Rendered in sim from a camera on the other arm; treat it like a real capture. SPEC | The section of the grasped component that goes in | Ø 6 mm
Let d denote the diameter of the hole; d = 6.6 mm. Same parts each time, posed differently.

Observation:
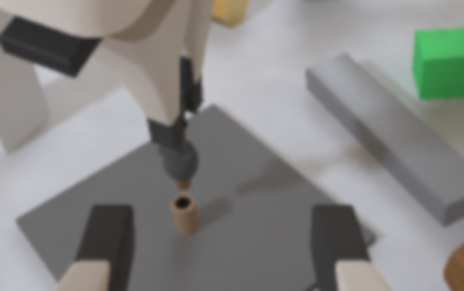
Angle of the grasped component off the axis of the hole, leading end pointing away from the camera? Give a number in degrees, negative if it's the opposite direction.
+15

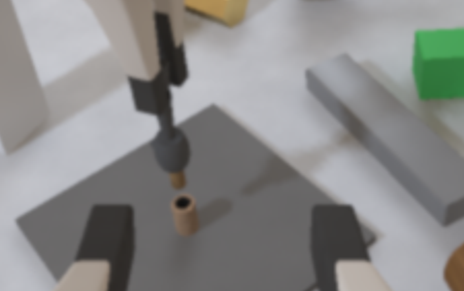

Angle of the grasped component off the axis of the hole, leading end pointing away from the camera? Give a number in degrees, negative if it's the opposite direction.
0

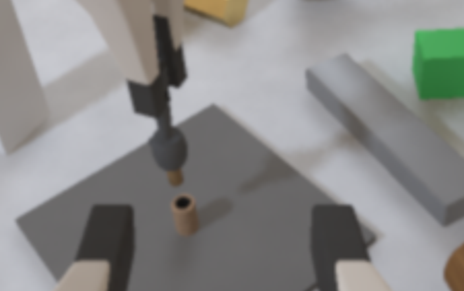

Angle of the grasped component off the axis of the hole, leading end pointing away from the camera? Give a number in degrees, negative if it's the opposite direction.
+3
